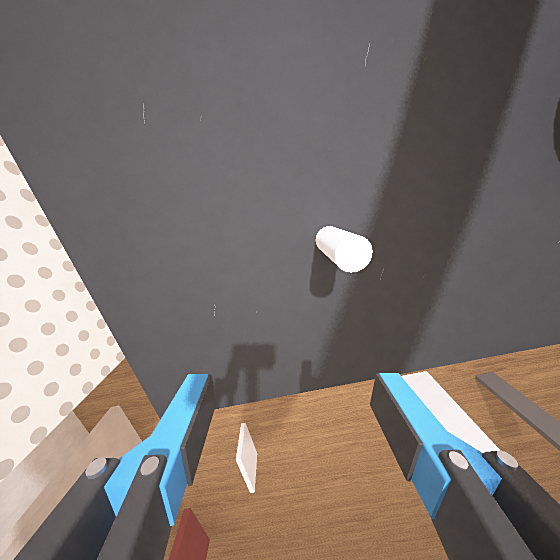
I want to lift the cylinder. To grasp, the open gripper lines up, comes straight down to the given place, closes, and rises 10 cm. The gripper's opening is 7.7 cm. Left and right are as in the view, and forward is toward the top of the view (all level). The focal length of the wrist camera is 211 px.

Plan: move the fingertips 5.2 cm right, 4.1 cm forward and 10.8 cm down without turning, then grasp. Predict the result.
It's held firmly, and lifts cleanly.

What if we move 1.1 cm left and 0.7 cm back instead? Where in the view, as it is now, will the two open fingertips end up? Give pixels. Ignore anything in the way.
(192, 401) and (348, 400)

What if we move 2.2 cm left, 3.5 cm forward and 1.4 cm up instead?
(131, 348) and (343, 347)

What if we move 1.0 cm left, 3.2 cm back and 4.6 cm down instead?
(221, 373) and (325, 373)

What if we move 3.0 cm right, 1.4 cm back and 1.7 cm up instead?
(276, 446) and (451, 443)

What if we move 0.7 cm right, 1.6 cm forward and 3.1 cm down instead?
(237, 327) and (365, 327)

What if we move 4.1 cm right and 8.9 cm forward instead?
(306, 190) and (520, 194)

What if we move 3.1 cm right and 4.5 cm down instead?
(277, 335) and (388, 335)

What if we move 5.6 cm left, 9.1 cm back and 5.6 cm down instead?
(177, 420) and (266, 419)
